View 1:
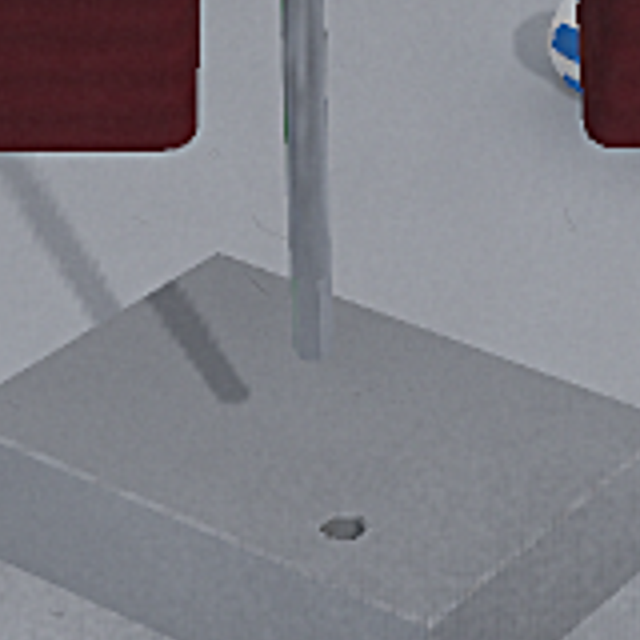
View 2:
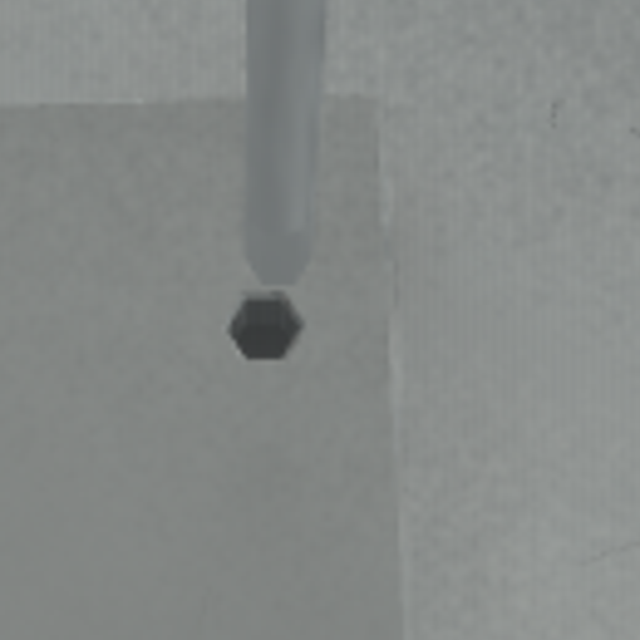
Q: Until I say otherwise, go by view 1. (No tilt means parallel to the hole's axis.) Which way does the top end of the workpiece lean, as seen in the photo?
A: Left
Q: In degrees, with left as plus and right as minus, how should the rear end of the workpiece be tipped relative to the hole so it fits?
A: -2°
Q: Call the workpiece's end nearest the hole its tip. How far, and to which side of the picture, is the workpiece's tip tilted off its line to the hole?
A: 2° to the right
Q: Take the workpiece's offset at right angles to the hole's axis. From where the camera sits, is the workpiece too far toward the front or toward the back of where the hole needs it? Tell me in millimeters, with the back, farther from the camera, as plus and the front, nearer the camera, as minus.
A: +1.5 mm
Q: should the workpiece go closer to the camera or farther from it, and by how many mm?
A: closer to the camera, 1.5 mm
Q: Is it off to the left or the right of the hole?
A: left
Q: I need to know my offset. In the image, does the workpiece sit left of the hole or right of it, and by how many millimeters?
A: Left of it, 3.2 mm
